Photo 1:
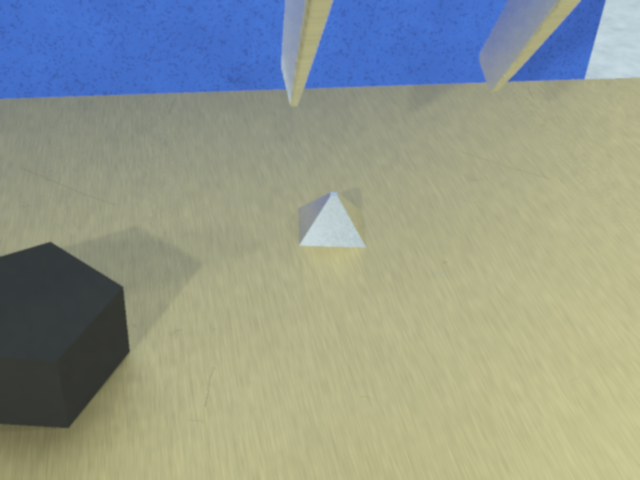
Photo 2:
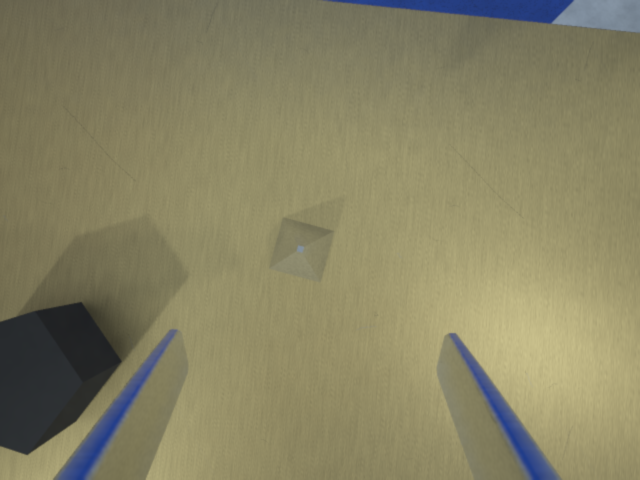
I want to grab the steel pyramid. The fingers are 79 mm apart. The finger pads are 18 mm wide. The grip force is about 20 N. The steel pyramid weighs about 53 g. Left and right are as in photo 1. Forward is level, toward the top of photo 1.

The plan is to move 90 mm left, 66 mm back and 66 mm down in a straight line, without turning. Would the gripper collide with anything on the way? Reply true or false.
true
